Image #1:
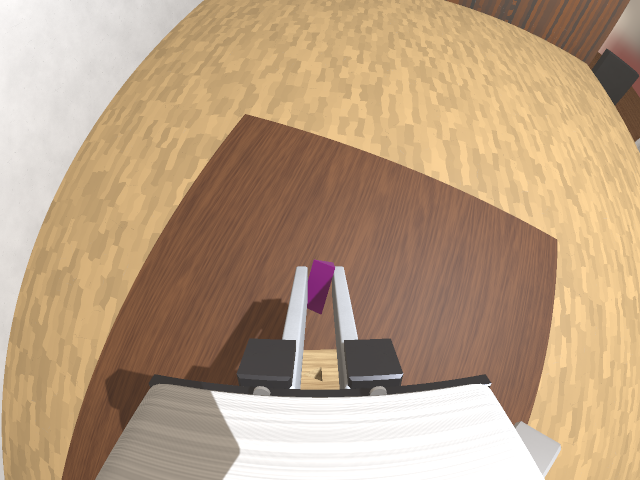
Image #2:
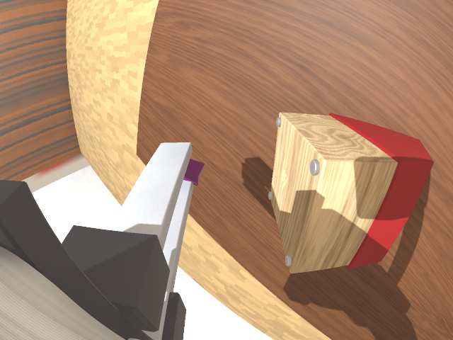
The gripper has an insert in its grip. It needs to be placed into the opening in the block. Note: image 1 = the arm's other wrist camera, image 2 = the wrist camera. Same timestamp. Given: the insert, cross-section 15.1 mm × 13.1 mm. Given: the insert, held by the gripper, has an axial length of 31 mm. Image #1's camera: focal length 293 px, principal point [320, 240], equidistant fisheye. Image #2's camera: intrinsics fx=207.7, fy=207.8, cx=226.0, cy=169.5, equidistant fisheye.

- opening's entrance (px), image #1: [315, 373]
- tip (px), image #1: [314, 309]
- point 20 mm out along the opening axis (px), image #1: [315, 352]
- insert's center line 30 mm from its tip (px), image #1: [327, 264]
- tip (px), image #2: [200, 175]
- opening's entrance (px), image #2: [284, 178]
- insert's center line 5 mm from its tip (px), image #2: [192, 172]
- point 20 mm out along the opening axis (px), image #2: [251, 178]
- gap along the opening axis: 51.4 mm
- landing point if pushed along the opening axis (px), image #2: [282, 175]
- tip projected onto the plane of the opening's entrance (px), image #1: [315, 370]
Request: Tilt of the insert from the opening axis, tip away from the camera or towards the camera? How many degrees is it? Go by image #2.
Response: away, 1°
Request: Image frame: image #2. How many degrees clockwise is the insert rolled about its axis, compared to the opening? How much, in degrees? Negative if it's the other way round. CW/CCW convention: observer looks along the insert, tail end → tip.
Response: 2
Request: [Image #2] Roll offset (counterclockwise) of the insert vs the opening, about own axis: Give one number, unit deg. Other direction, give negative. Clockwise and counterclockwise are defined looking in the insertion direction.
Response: -2
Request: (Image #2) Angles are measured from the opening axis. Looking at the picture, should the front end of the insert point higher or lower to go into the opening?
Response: higher
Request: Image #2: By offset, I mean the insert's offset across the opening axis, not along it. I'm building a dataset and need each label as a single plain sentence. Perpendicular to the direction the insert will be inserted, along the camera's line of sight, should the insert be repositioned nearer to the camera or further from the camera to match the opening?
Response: It should be repositioned nearer to the camera.
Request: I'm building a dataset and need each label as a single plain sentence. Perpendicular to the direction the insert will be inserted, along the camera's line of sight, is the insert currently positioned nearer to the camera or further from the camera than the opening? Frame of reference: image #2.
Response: It is positioned further from the camera.
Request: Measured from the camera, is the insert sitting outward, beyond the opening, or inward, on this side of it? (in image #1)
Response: Outward
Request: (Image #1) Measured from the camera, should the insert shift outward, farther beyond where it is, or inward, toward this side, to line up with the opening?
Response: Inward
